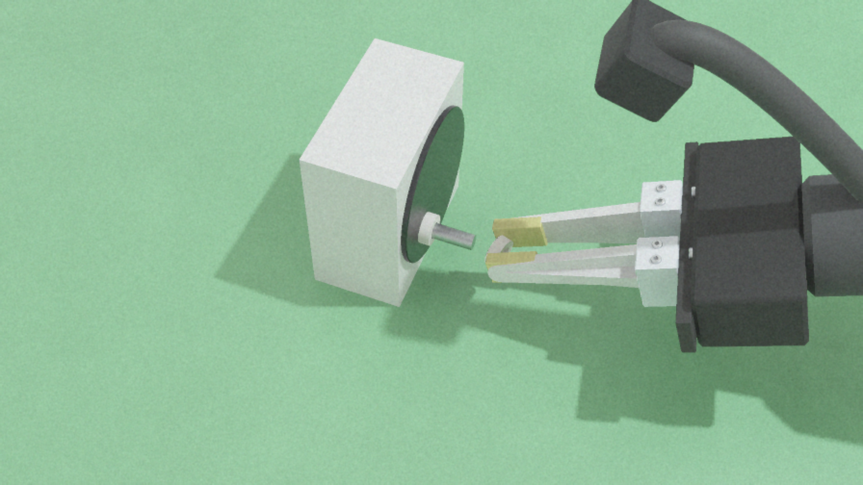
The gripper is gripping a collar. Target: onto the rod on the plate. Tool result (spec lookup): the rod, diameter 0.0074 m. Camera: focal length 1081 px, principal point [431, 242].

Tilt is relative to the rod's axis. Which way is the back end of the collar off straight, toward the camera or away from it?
Toward the camera, by 8°.
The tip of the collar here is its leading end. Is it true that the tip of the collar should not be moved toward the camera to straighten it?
No
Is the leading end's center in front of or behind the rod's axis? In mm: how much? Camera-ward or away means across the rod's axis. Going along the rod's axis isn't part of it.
Can't tell exactly from this view: probably between 5.0 mm in front and 6.0 mm behind. I'd look again from closer, or from another side.
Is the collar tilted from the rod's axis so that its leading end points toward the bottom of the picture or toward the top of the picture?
up
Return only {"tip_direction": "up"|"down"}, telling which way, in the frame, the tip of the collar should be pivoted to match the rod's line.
{"tip_direction": "down"}
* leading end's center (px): [493, 248]
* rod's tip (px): [473, 242]
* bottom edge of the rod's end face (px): [471, 250]
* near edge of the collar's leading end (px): [489, 246]
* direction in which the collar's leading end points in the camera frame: [-0.79, -0.51, 0.33]
